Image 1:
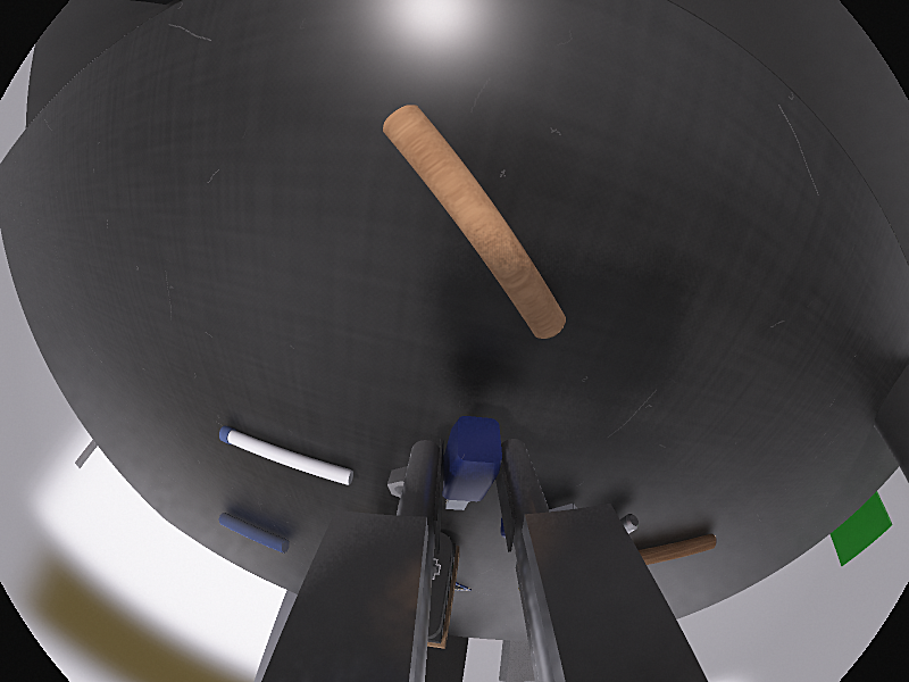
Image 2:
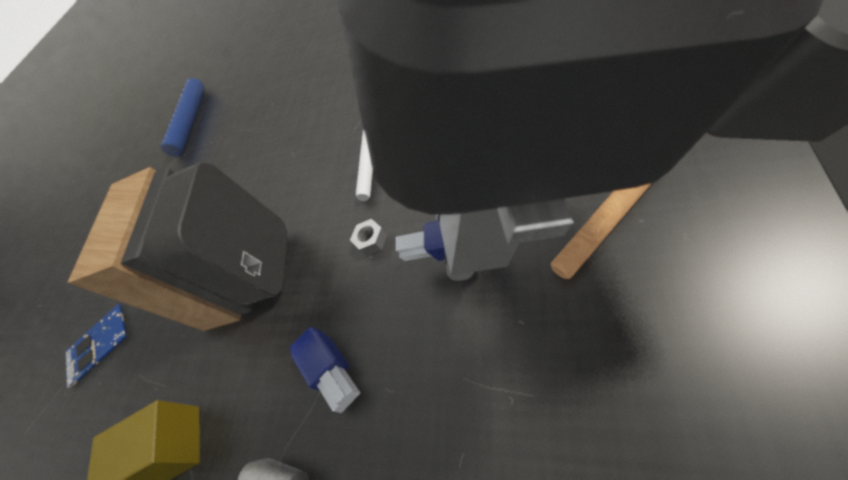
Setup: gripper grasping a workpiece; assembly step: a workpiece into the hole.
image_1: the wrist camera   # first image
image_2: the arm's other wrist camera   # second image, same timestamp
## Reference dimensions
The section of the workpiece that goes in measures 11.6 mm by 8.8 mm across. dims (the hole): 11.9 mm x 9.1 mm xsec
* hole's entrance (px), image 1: (428, 568)
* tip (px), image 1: (454, 495)
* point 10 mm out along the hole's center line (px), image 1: (427, 563)
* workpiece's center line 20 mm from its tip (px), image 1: (465, 471)
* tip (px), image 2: (401, 247)
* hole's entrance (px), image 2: (251, 263)
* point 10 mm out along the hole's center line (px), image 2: (267, 258)
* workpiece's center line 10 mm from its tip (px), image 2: (421, 244)
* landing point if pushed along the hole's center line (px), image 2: (257, 292)
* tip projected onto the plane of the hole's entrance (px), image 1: (455, 560)
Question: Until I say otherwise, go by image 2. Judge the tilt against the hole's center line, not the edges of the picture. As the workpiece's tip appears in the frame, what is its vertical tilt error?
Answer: Tip tilted up
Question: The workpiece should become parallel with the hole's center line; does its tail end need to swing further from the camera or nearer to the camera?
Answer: further
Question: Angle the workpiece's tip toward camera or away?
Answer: toward
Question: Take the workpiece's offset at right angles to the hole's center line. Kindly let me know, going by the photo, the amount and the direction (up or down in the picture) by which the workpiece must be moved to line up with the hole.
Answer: Up, 15.4 mm
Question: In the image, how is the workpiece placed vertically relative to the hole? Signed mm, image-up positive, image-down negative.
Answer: -15.4 mm
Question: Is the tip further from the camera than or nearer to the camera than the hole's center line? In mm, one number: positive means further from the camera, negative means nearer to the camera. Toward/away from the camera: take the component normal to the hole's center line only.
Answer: -2.8
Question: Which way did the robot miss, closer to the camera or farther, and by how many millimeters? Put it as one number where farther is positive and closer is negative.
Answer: -2.8 mm
